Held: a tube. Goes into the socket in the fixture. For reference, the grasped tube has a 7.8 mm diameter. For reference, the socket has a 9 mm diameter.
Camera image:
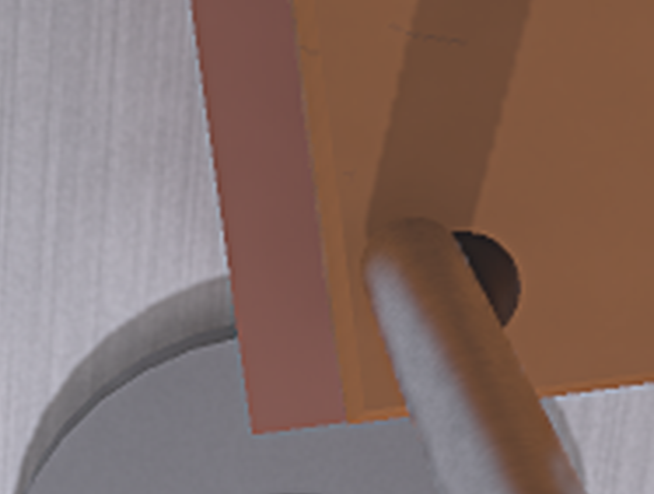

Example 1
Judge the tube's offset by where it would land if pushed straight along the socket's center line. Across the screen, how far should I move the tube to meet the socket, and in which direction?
3 mm to the right

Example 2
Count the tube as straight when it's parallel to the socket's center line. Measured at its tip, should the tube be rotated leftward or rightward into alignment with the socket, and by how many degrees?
Rightward, 2°

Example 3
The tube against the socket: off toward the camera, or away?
toward the camera
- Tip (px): (412, 268)
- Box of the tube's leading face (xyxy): [359, 217, 464, 319]
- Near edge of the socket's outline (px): (443, 234)
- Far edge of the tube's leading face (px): (427, 316)
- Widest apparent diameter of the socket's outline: 121 px
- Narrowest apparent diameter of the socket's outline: 114 px
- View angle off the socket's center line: 18°
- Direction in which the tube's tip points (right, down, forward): [-0.06, -0.40, 0.92]
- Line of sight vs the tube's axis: 17°
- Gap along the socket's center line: 2 mm
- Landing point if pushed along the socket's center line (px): (409, 261)
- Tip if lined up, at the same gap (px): (463, 297)
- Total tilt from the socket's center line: 2°
